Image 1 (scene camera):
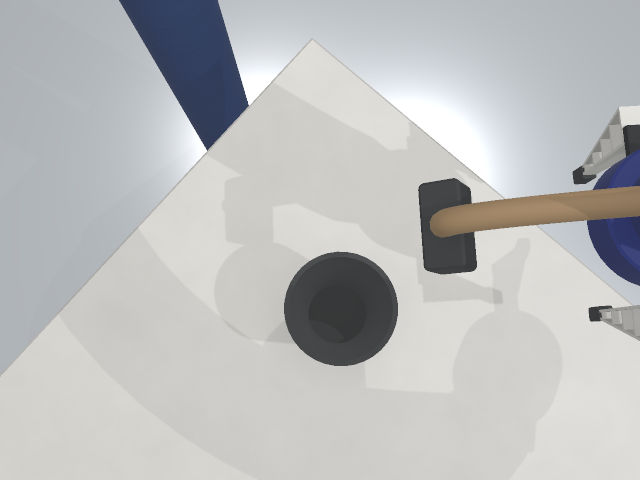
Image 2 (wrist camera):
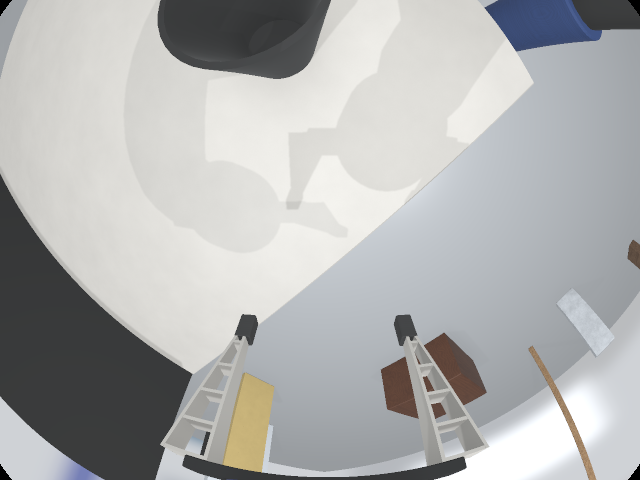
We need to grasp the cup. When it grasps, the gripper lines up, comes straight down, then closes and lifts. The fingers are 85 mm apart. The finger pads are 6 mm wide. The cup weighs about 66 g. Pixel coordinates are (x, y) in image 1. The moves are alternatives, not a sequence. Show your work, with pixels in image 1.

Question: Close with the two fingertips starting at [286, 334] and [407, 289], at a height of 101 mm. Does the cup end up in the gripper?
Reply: Way in: clear.
Between the pads: nothing. They close 4 mm short of it.
Answer: No.

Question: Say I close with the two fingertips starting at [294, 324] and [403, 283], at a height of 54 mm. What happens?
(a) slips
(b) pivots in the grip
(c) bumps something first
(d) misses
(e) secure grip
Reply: Way in: a finger hits the cup at [288, 317].
Answer: c
